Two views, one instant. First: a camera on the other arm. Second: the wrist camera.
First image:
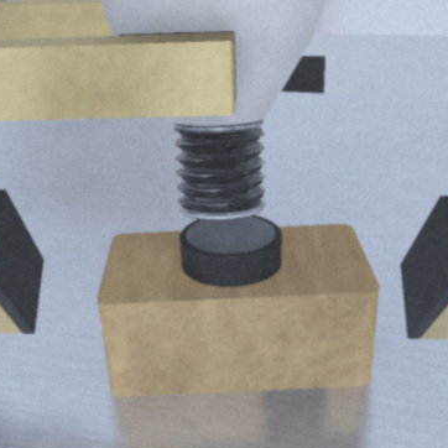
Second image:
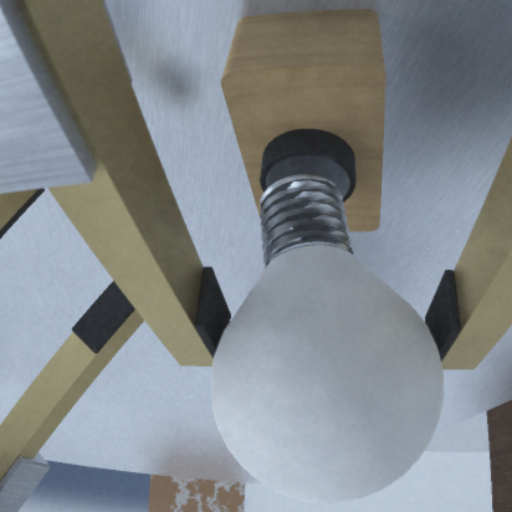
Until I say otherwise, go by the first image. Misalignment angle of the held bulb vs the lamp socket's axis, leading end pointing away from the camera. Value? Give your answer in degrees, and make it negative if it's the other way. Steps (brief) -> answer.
If it were straight, the held bulb would be seen about 67° from end-on
It's seen about 75° from end-on
Its rear end leans 75 - 67 = 8° away from the camera, so its leading end points towards the camera
Answer: -8
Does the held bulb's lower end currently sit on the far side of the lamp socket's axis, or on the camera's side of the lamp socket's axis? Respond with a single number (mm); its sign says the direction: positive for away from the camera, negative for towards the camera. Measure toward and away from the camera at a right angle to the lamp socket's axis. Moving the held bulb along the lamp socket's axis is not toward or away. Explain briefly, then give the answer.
The first image: leading end at (222, 209), lamp socket at (230, 233)
The second image: leading end at (300, 200), lamp socket at (307, 183)
Let g be the gap along the axis, d the offset away from the first image's camera, and s the offset to the right in the first image
s ≈ -2.2 mm
In the first image it looks 6.9 mm out along the axis: 0.9 g + 0.43 d = 6.9
In the second image it looks -2.0 mm across the axis (right is positive): 0.99 d + 0.11 s = -2.0
Solving: g = 8.5 mm, d = -1.8 mm
Answer: -1.8
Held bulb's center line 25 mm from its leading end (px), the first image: (218, 122)
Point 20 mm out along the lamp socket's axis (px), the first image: (228, 169)
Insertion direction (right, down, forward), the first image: [0.04, 0.86, 0.51]
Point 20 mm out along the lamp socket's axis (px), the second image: (305, 234)
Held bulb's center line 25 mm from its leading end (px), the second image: (310, 268)
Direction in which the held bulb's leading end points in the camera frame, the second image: [-0.14, -0.91, 0.38]
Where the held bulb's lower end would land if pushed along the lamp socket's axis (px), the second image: (301, 179)
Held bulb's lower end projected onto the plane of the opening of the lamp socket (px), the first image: (223, 236)
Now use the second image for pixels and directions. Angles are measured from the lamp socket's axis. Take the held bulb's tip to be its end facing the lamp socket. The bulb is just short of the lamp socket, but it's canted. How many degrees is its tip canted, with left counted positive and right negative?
+9°
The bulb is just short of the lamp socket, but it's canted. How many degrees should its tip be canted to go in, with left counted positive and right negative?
-9°
